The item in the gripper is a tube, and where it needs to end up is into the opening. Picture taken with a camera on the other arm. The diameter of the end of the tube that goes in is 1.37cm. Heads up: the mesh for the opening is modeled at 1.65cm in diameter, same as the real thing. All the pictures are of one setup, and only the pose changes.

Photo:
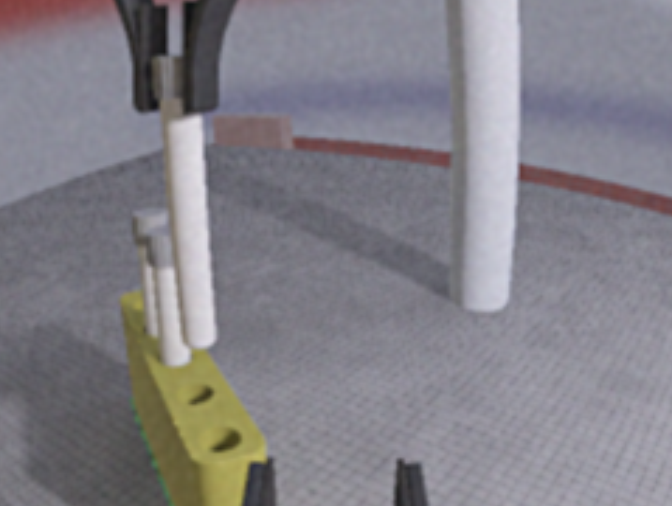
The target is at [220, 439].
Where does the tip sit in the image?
[198, 341]

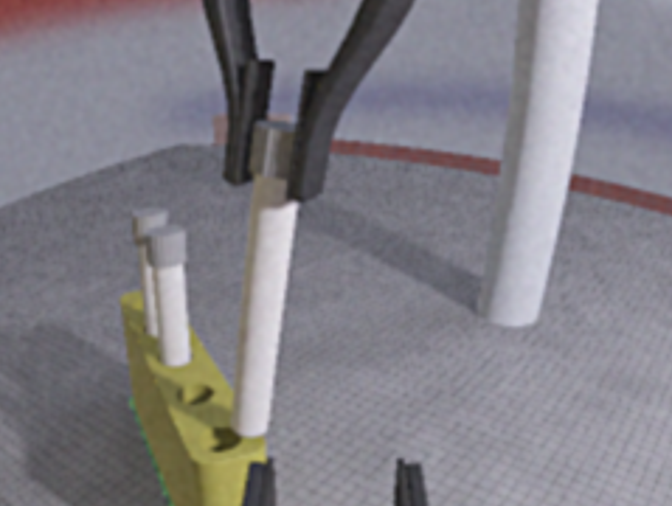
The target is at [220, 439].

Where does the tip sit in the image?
[248, 426]

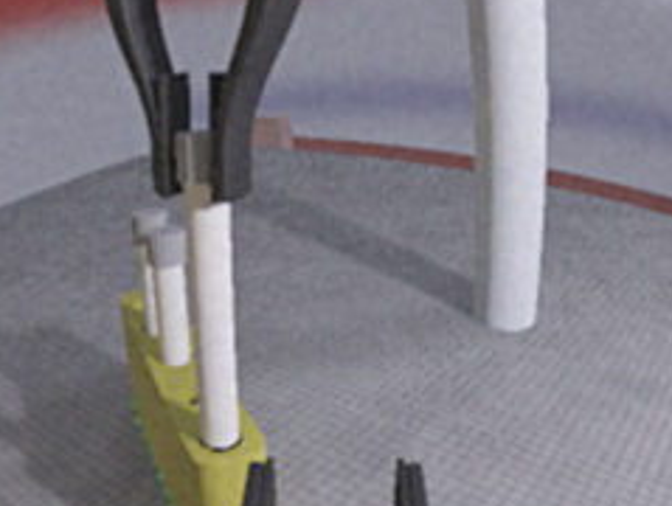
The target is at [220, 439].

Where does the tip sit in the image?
[220, 438]

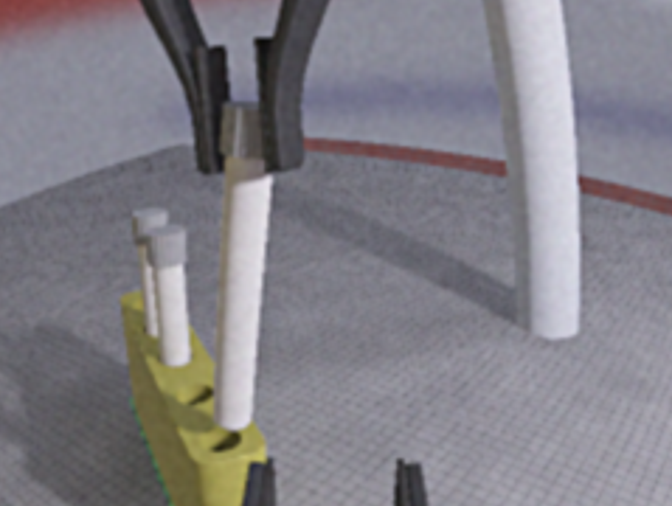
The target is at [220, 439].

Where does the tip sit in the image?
[231, 419]
